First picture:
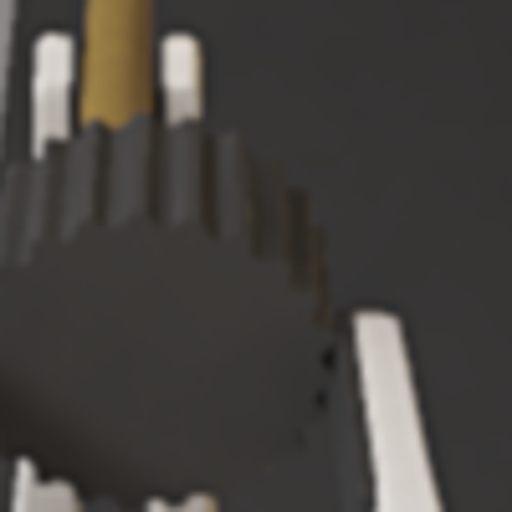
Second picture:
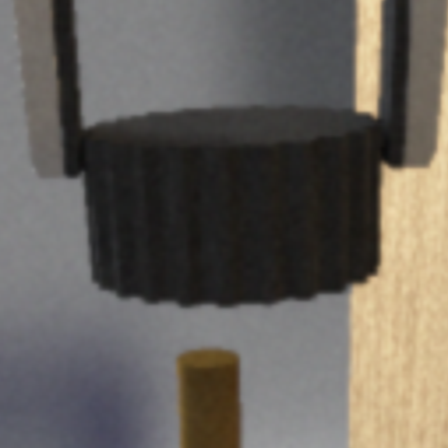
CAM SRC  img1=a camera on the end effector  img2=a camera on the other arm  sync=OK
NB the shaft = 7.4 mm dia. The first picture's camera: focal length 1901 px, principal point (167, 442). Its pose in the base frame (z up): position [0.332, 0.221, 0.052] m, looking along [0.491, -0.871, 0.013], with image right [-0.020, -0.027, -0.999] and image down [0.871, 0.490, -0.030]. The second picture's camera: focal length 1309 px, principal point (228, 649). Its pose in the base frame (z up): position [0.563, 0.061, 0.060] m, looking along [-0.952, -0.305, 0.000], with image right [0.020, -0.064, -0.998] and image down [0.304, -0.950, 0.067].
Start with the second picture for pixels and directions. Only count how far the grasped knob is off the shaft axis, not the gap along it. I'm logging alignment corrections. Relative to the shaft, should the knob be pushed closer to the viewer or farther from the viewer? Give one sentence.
It should be pushed closer to the viewer.
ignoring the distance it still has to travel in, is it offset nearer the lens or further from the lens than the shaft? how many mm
further from the lens, 3.0 mm
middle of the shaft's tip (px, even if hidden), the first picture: (112, 233)
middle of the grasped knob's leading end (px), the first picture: (149, 266)
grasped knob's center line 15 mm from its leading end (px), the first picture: (146, 365)
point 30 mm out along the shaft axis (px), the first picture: (106, 432)
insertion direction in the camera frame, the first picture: [0.00, -0.66, 0.75]
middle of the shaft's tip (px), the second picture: (208, 357)
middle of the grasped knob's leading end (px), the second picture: (236, 270)
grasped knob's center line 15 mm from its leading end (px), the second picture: (231, 134)
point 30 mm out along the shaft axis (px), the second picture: (198, 82)
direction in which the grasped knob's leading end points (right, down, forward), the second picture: [0.04, 0.87, 0.49]
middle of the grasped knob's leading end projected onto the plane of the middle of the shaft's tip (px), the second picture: (237, 349)
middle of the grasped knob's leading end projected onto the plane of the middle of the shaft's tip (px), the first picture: (149, 209)
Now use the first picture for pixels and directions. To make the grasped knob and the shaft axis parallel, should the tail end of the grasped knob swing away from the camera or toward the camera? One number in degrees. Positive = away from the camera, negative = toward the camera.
0
